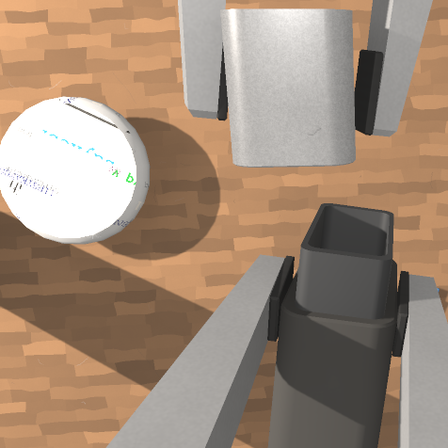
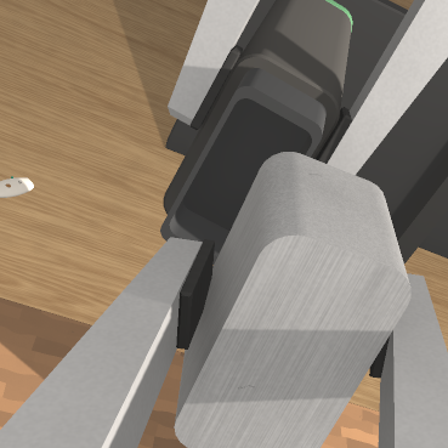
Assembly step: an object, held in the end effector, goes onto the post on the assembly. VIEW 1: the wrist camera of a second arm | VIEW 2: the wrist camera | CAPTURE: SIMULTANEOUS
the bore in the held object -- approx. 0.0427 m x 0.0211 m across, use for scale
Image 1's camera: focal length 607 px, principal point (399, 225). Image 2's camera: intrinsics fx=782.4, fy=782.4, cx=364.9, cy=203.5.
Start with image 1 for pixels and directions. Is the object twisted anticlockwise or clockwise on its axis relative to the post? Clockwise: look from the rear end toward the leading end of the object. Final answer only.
Anticlockwise

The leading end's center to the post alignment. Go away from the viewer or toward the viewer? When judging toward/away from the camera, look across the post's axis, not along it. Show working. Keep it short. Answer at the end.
Image 1: leading end at (301, 148), post at (352, 227)
Image 2: leading end at (284, 264), post at (238, 184)
Let g be the gap along the axis, d the offset away from image 1's camera, and s the offset to the right in image 1
s ≈ -14.7 mm
In image 1 it looks 17.7 mm out along the axis: 0.96 g + 0.29 d + 0.01 s = 17.7
In image 2 it looks 11.6 mm out along the axis: 0.43 g + 0.9 d - 0.04 s = 11.6
Solving: g = 17.4 mm, d = 3.9 mm
So: Toward

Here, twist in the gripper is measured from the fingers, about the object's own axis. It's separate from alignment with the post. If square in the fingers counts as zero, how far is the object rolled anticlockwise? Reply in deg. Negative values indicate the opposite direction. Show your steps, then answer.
Across its leading end, its midline runs from (246, 149) to (354, 147)
Square in the fingers, that would run from (246, 151) to (352, 144)
So it's rolled about 18° clockwise
So: -18
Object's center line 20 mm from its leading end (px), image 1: (297, 63)
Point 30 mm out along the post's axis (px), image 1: (367, 106)
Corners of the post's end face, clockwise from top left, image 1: (322, 202), (393, 211), (392, 261), (298, 249)
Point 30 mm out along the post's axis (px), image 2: (212, 249)
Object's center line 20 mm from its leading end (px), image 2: (287, 325)
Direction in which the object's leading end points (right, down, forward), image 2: [-0.11, -0.48, 0.87]
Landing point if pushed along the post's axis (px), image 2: (293, 225)
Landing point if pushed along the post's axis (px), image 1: (294, 217)

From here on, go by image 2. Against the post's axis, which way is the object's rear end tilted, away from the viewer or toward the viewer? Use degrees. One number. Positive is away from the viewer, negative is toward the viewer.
1

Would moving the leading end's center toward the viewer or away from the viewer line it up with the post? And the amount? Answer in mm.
5.9 mm toward

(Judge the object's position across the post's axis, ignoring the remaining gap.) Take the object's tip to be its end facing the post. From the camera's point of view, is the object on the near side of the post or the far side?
The far side.
